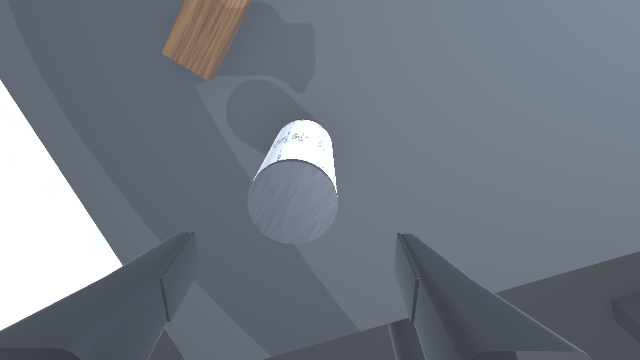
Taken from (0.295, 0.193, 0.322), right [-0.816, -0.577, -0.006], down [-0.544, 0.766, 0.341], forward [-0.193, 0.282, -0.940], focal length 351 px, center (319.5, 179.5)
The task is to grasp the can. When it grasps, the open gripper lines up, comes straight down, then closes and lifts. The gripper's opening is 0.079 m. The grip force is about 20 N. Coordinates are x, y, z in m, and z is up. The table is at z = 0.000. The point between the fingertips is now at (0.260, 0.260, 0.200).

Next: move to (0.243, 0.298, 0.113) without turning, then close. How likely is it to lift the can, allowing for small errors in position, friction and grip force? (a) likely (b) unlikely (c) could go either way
b

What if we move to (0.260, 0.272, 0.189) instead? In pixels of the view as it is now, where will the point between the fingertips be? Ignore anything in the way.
(282, 257)

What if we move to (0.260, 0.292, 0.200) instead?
(254, 304)

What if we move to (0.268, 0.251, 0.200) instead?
(291, 224)

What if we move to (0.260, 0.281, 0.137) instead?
(284, 219)
